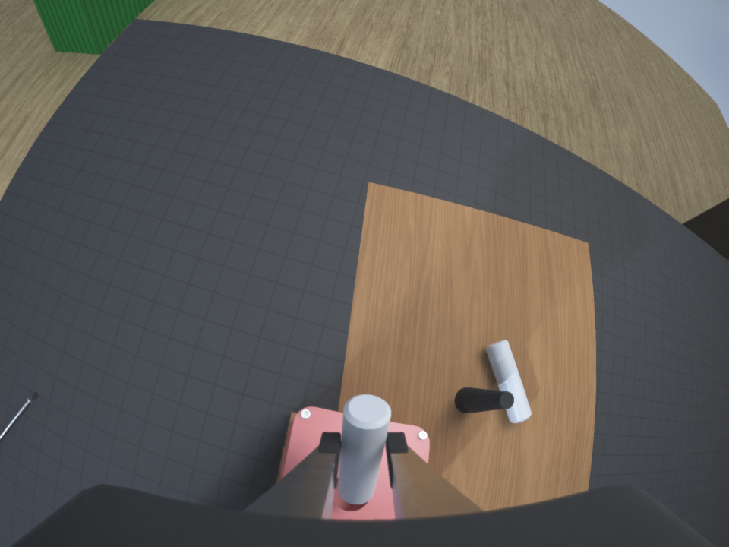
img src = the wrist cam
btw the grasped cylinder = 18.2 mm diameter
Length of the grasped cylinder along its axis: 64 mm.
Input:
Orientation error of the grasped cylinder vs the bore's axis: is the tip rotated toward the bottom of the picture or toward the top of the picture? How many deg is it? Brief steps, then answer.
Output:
Tip at (355, 490)
50 mm back along its center line: (364, 430)
If it were straight, that would be at (389, 488)
The difference has a component of 59.2 px toward the top of the picture
At about 2.48 px/mm, that's 59.2 / 2.48 = 23.9 mm
Its back end leans asin(23.9 / 50) = 29° that way, so its tip points toward the bottom of the picture
Answer: Down, 29°
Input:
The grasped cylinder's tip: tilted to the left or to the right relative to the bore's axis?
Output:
Right
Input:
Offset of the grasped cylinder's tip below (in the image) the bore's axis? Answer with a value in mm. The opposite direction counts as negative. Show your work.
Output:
Tip at (355, 490), bore at (351, 492)
Gap along the axis ≈ 17.3 mm
Pushed straight in, it lands at (347, 491)
Its miss has a component of 1.0 px toward the top of the picture
Scale that way ≈ 1.75 px/mm
Offset = 1.0 / 1.75 = 0.6 mm
Answer: -0.6
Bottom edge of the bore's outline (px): (351, 511)
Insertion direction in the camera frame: [-0.27, 0.56, 0.79]
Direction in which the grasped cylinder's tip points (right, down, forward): [-0.08, 0.90, 0.43]
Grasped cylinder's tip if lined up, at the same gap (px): (359, 491)
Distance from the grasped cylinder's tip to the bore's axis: 1.9 mm
